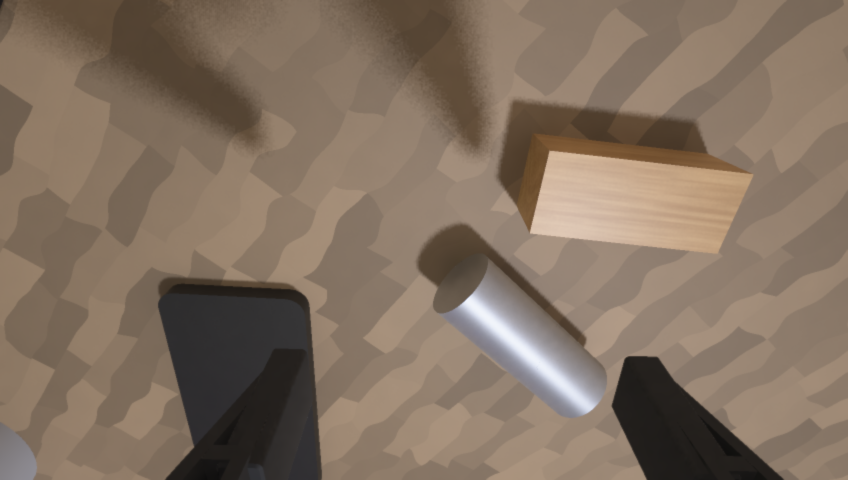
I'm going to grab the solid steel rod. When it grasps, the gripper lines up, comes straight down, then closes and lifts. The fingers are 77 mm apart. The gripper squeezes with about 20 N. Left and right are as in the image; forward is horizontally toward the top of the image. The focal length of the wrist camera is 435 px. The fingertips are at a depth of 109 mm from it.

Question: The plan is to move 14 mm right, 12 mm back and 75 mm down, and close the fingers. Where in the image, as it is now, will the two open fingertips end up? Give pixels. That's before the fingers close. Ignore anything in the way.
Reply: (390, 268) and (575, 272)

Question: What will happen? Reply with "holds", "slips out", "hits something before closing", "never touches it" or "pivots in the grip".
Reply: slips out

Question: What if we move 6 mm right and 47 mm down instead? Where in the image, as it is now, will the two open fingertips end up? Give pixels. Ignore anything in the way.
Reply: (360, 278) and (581, 283)
